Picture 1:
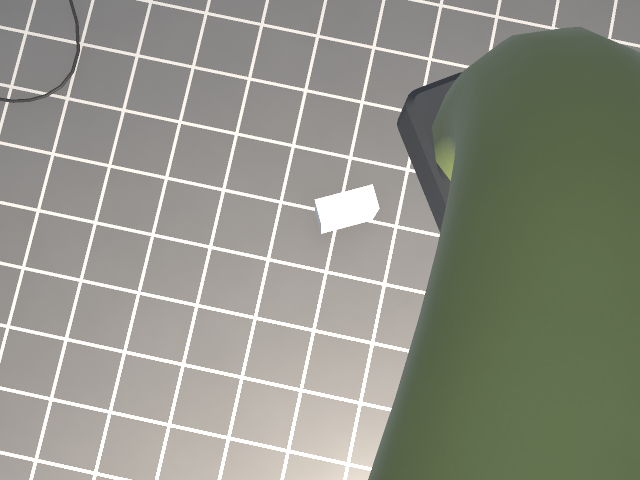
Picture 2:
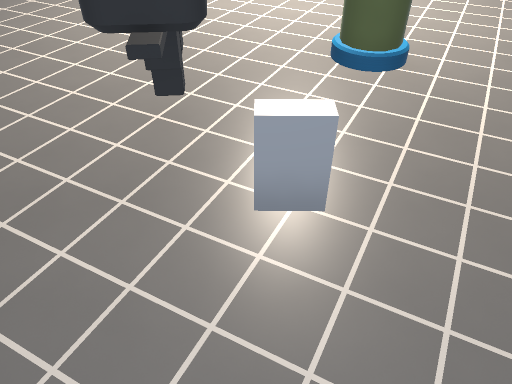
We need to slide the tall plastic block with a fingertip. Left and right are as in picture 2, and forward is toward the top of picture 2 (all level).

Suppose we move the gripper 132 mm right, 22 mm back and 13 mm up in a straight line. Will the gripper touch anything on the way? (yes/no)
no
